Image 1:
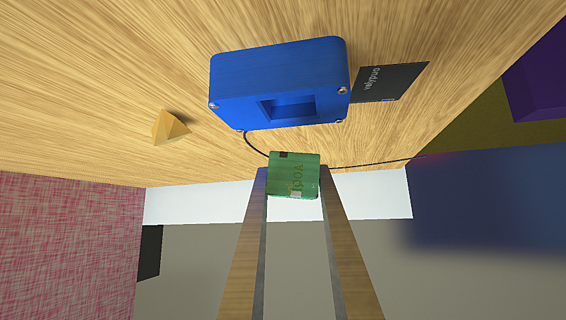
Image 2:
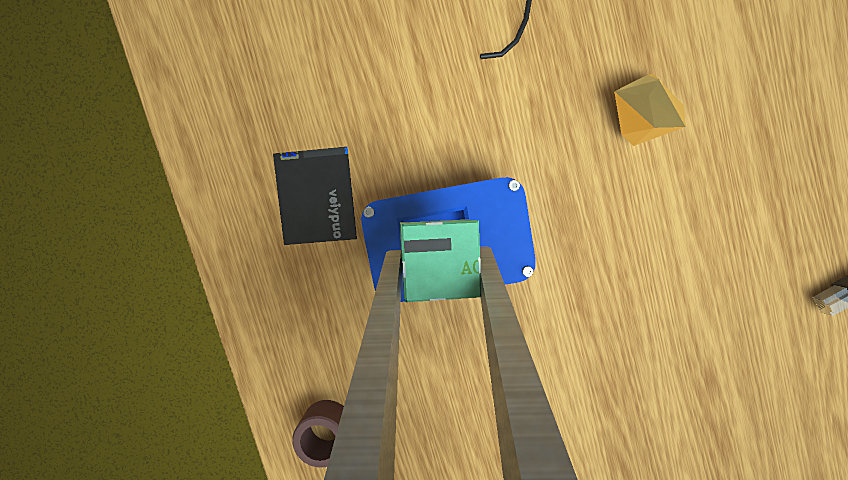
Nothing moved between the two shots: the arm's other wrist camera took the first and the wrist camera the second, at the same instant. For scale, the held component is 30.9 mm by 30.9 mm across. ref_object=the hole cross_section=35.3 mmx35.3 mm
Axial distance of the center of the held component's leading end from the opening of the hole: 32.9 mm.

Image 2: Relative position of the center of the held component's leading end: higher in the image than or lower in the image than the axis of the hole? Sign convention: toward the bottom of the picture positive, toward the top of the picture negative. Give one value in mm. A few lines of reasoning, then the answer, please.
Leading end at (434, 254), hole at (437, 246)
Gap along the axis ≈ 32.9 mm
Pushed straight in, it lands at (434, 245)
Its miss has a component of 1.9 px toward the top of the picture
Scale that way ≈ 1.78 px/mm
Offset = 1.9 / 1.78 = 1.1 mm
=> -1.1

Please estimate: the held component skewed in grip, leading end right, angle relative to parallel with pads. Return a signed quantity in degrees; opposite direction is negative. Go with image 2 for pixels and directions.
-7

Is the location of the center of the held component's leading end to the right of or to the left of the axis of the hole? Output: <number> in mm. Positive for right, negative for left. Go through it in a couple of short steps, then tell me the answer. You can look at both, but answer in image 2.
Leading end at (434, 254), hole at (437, 246)
Gap along the axis ≈ 32.9 mm
Pushed straight in, it lands at (434, 245)
Its miss has a component of 2.9 px left
Scale that way ≈ 1.8 px/mm
Offset = 2.9 / 1.8 = 1.6 mm
=> -1.6

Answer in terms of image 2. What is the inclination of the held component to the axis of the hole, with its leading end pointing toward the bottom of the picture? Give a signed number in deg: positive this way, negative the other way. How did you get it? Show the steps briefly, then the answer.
Leading end at (434, 254)
20 mm back along its center line: (439, 259)
If it were straight, that would be at (434, 261)
The difference has a component of 2.1 px toward the top of the picture
At about 2.4 px/mm, that's 2.1 / 2.4 = 0.9 mm
Its tail end leans asin(0.9 / 20) = 3° that way, so its leading end points toward the bottom of the picture
=> 3

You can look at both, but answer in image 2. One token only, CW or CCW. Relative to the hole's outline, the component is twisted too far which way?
CW

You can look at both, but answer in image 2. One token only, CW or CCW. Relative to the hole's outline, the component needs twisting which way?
CCW

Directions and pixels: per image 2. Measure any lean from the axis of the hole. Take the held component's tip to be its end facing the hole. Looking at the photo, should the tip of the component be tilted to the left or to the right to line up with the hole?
To the right.

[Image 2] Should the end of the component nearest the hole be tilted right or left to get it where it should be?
right
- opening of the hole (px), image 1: (290, 110)
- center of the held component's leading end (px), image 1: (294, 156)
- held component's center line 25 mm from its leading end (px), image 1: (292, 194)
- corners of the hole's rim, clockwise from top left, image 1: (258, 102), (314, 96), (317, 117), (271, 122)
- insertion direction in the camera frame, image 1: [-0.03, -0.97, 0.24]
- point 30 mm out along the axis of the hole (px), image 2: (438, 255)
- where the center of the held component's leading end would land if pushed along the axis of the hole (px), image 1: (292, 111)

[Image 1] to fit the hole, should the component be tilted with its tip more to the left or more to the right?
left

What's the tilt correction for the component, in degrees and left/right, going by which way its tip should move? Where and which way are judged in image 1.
7° left
